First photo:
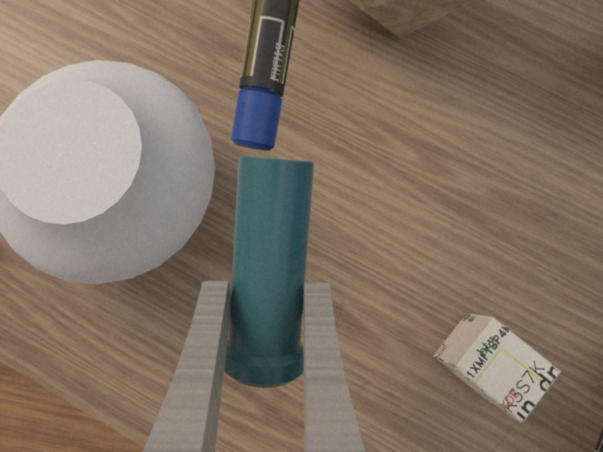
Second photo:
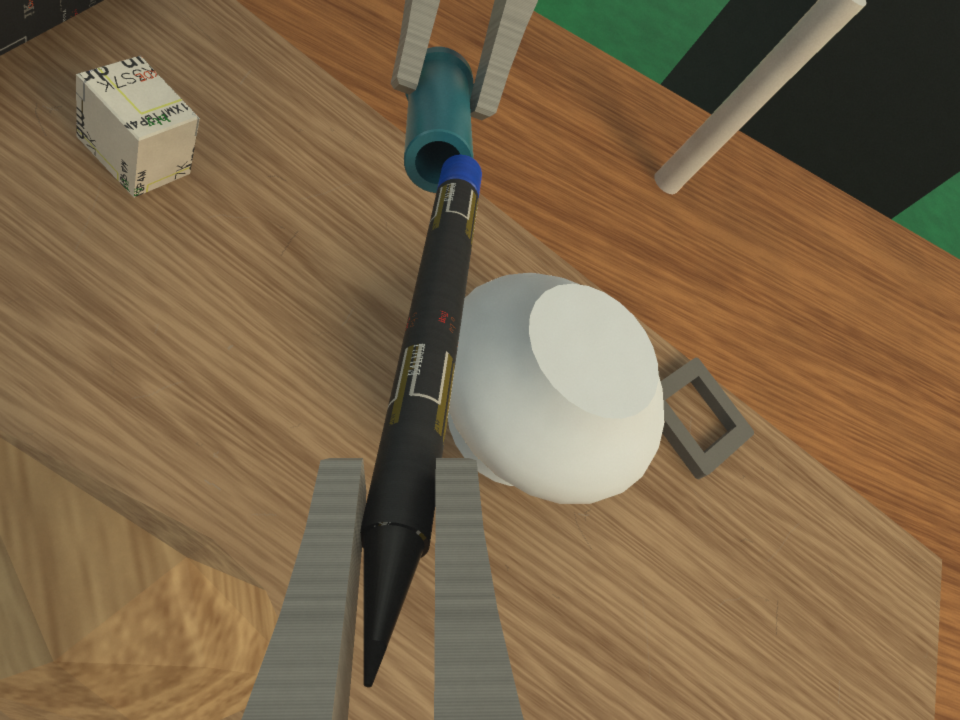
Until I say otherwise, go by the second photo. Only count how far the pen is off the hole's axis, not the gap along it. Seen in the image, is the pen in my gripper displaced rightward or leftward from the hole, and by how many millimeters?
Rightward, 5.5 mm

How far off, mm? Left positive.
-5.5 mm

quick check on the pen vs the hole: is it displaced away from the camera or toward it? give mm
away from the camera, 1.2 mm

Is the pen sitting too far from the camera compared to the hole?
Yes

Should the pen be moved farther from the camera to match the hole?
No

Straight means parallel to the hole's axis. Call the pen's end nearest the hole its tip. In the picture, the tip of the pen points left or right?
right
